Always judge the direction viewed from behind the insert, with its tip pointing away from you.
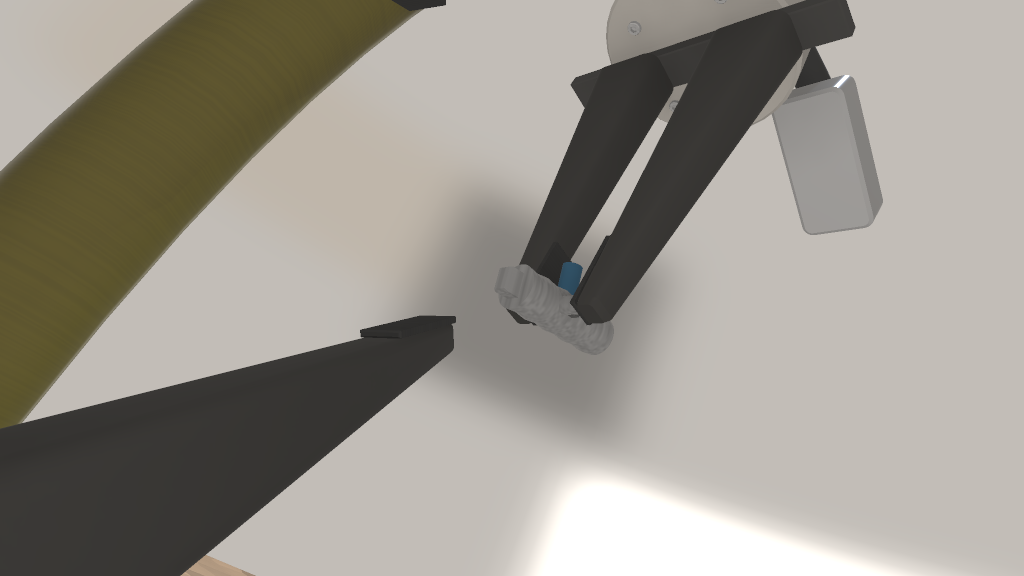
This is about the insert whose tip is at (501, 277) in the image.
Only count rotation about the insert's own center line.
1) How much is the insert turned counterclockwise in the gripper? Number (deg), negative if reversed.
-2
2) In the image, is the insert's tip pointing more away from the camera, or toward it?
toward
